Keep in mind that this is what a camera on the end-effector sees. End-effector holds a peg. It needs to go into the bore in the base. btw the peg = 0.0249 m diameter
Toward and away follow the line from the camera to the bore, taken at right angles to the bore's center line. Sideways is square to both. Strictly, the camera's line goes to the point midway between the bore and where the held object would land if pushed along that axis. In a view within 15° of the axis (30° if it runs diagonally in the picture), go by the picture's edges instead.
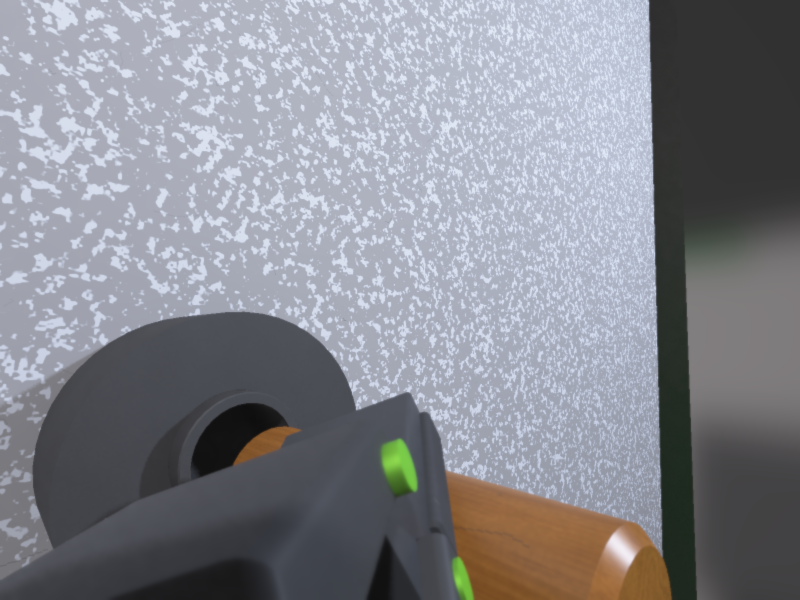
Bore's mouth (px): (246, 456)
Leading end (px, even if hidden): (273, 476)
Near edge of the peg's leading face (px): (238, 461)
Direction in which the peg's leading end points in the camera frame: [-0.69, 0.06, 0.72]

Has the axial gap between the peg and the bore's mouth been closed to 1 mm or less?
No
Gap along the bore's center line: 17.6 mm
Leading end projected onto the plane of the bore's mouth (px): (242, 462)
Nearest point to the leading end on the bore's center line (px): (277, 470)

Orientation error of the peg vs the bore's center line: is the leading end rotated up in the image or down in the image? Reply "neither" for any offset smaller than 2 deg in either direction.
neither
